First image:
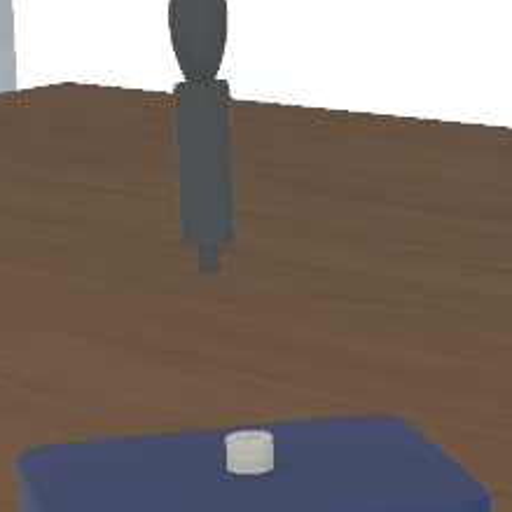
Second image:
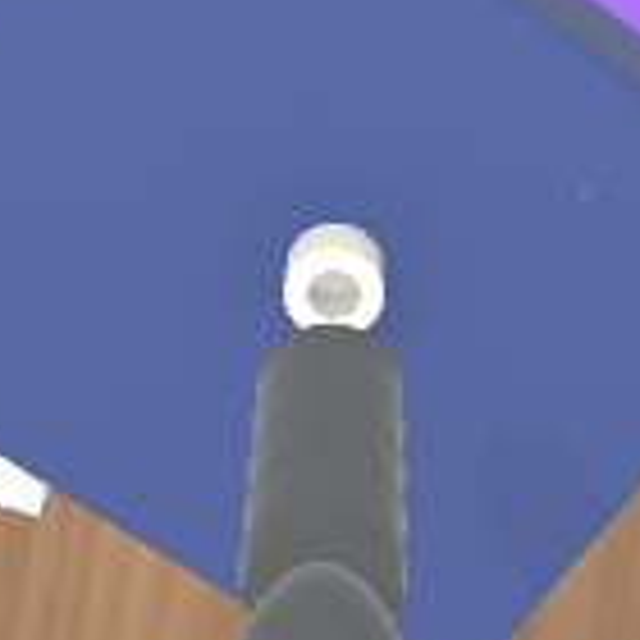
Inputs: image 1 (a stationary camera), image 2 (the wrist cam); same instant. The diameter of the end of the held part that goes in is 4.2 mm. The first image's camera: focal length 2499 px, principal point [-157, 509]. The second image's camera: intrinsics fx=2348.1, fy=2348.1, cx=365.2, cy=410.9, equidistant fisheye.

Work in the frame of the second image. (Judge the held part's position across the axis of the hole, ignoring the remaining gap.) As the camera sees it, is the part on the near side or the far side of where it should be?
the near side
